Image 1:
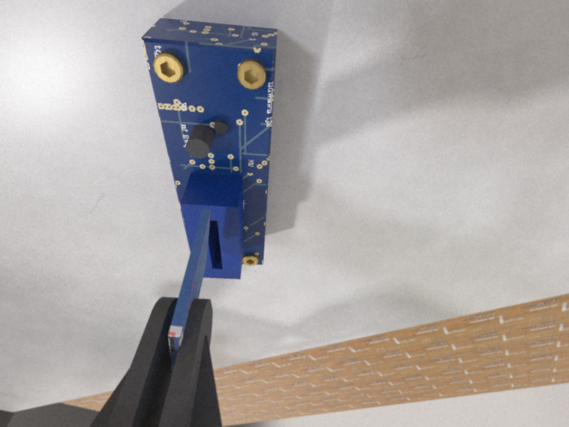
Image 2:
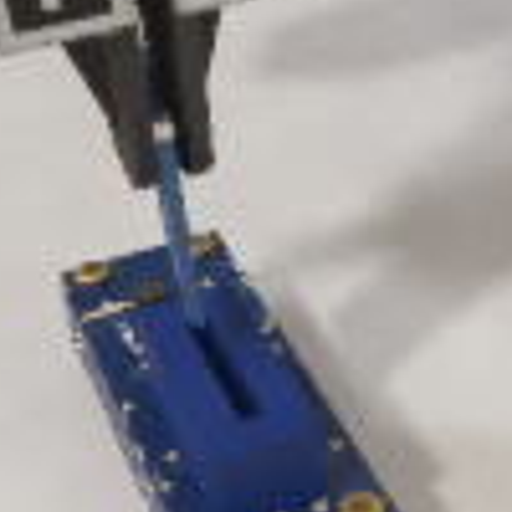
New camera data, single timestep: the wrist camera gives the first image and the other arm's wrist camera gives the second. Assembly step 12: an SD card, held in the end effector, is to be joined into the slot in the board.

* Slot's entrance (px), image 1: [214, 246]
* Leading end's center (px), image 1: [204, 238]
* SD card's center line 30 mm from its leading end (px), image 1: [177, 349]
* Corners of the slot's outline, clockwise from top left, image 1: [204, 220], [217, 220], [222, 269], [212, 268]
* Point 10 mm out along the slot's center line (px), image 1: [209, 273]
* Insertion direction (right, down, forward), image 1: [0.00, -0.72, 0.69]
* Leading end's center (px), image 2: [184, 279]
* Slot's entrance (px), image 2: [223, 366]
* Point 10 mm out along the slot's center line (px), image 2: [214, 310]
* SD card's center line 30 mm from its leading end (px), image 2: [151, 97]
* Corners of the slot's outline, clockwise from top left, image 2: [184, 322], [207, 315], [265, 413], [240, 421]
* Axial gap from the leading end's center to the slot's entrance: 0.007 m
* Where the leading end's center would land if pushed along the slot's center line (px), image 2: [191, 318]
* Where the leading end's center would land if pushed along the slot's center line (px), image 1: [209, 219]

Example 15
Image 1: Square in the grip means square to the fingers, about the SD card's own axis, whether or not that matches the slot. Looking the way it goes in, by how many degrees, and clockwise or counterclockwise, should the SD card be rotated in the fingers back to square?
It should be rotated 8° counterclockwise back to square.

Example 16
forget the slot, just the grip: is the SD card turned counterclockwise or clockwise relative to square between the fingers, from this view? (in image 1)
clockwise

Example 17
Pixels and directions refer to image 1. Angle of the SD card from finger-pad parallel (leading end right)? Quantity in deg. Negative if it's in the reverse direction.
0

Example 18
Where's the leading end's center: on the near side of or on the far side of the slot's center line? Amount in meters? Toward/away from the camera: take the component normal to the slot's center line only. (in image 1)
Near side, 0.013 m

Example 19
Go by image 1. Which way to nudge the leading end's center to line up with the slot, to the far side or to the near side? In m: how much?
Far side, 0.013 m

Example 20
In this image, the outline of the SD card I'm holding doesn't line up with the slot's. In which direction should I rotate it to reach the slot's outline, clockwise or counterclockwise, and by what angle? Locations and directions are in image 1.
Counterclockwise, 8°.

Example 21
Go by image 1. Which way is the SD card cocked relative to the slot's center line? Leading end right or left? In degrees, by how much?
0°

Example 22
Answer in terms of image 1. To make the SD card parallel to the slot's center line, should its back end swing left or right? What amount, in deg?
0°
